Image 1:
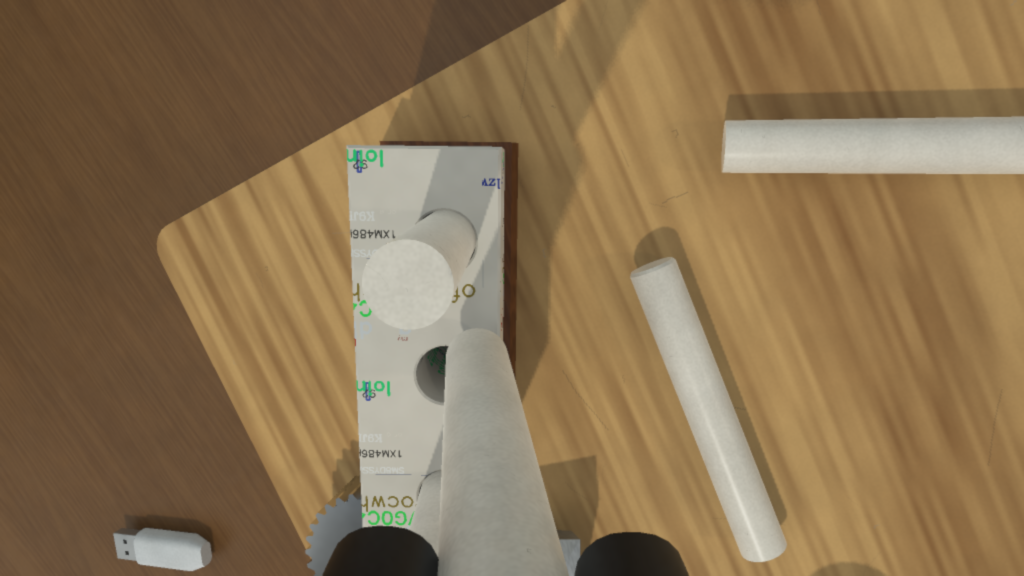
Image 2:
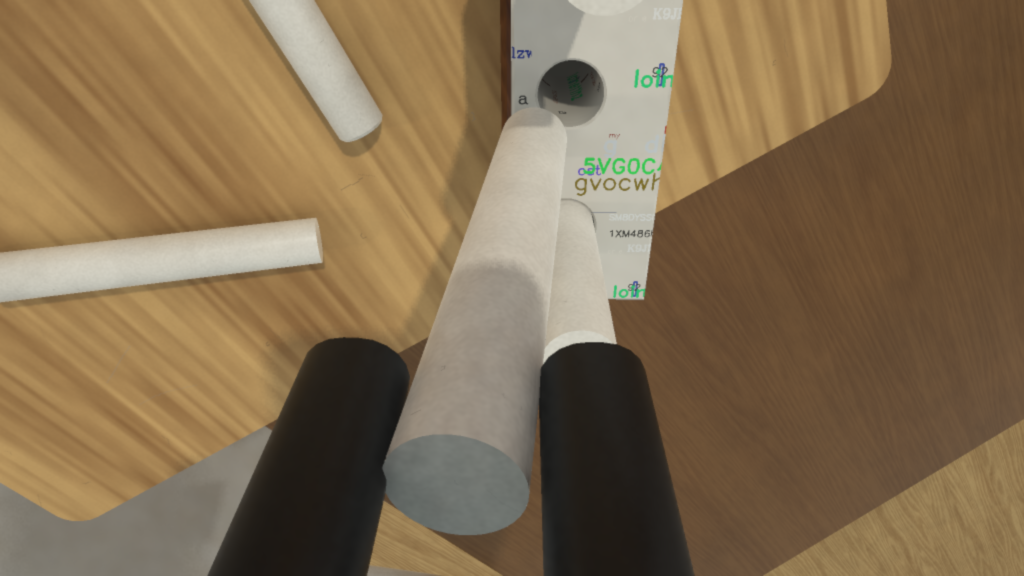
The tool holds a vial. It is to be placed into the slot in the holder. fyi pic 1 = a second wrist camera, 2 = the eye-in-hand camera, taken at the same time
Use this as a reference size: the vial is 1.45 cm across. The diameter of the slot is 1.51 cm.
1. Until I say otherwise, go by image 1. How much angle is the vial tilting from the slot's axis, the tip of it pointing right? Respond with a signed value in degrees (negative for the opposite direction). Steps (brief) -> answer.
Tip at (476, 356)
50 mm back along its center line: (487, 450)
If it were straight, that would be at (458, 450)
The difference has a component of 27.8 px right
At about 6.24 px/mm, that's 27.8 / 6.24 = 4.5 mm
Its tail end leans asin(4.5 / 50) = 5° that way, so its tip points left
=> -5
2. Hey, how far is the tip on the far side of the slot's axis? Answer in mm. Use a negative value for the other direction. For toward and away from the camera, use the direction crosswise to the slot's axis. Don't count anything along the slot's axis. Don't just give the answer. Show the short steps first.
Image 1: tip at (476, 356), slot at (445, 375)
Image 2: tip at (534, 138), slot at (570, 95)
Let g be the gap along the axis, d the offset away from image 1's camera, and s the offset to the right in image 1
s ≈ 6.2 mm
In image 1 it looks -6.3 mm out along the axis: 0.34 g + 0.94 d - 0.05 s = -6.3
In image 2 it looks 7.1 mm out along the axis: 0.29 g - 0.84 d - 0.45 s = 7.1
Solving: g = 7.6 mm, d = -9.1 mm
=> -9.1
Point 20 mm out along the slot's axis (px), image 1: (436, 405)
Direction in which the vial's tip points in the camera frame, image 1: [-0.09, -0.21, 0.97]
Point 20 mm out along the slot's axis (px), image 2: (576, 124)
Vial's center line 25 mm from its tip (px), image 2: (523, 184)
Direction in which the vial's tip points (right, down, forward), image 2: [0.11, -0.55, 0.83]
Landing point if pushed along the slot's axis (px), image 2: (534, 126)
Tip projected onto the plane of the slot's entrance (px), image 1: (478, 347)
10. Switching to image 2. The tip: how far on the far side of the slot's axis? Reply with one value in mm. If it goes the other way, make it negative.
6.1
